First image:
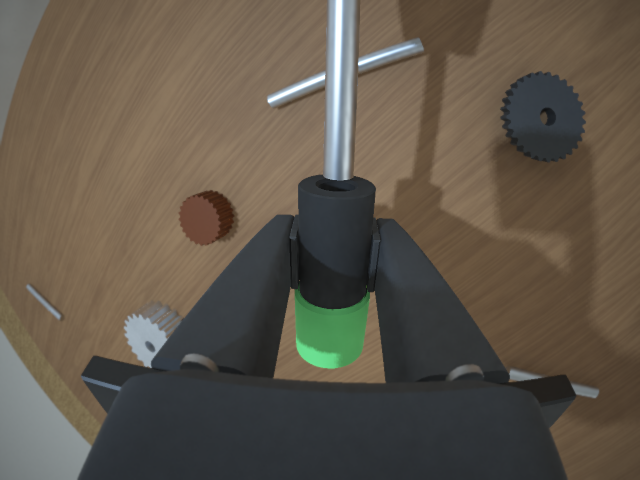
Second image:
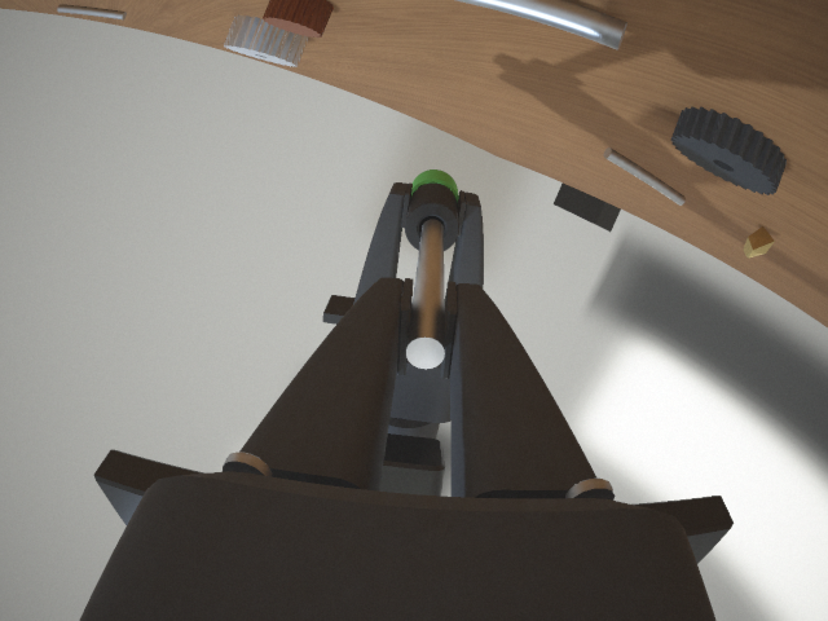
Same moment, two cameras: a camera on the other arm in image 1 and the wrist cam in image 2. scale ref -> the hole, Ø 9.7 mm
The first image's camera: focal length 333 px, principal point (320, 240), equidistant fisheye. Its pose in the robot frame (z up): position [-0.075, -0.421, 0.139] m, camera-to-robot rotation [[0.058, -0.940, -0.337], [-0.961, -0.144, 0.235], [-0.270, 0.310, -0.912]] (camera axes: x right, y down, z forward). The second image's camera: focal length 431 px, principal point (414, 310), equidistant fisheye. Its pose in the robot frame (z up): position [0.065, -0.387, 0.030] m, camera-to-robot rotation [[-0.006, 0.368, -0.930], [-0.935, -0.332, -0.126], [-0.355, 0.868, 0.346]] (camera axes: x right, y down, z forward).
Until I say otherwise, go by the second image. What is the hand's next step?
It's lined up and straight, so push it straight in.
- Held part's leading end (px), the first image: (338, 175)
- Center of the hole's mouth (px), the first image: (337, 184)
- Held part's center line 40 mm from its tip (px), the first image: (343, 17)
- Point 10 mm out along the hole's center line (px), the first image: (338, 146)
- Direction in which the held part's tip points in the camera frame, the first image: [-0.02, 0.88, 0.47]
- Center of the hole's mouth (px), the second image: (431, 229)
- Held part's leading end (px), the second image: (432, 229)
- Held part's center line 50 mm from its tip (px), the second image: (429, 292)
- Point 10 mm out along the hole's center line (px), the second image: (431, 238)
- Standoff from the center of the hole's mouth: 2.2 mm
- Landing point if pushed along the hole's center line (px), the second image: (432, 227)
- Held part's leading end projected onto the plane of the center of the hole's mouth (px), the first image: (337, 183)

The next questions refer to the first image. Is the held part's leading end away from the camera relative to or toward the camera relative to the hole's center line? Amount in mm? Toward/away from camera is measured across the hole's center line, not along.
Away, 0.6 mm
